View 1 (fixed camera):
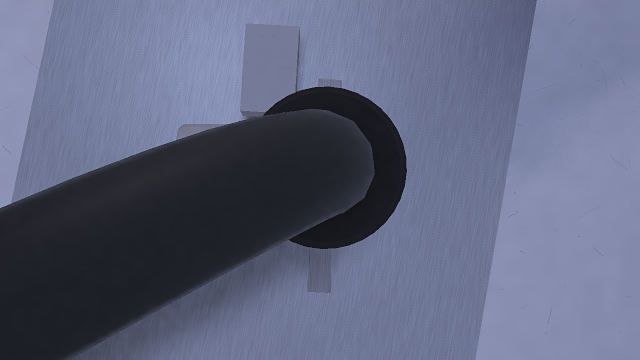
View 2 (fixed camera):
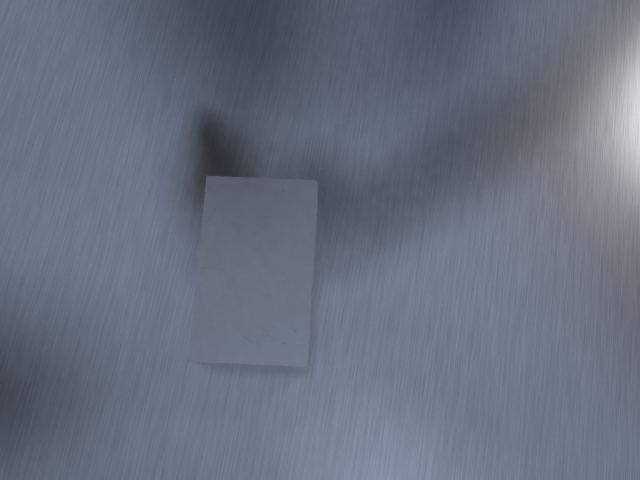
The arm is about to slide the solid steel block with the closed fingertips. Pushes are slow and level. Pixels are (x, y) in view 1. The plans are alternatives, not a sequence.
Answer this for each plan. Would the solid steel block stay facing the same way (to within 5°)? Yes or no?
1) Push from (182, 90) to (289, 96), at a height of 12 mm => No
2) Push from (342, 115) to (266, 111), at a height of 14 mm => No
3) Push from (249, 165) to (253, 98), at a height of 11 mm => No
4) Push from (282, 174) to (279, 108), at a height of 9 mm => Yes
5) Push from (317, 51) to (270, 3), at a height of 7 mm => No
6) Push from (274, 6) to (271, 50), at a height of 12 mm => Yes
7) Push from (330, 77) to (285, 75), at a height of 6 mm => Yes
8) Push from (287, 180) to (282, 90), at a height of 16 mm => No
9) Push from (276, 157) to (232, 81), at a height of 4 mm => No
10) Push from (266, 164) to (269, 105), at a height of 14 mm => Yes
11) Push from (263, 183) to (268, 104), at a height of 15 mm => Yes
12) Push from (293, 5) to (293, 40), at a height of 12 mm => No
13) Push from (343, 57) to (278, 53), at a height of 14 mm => No
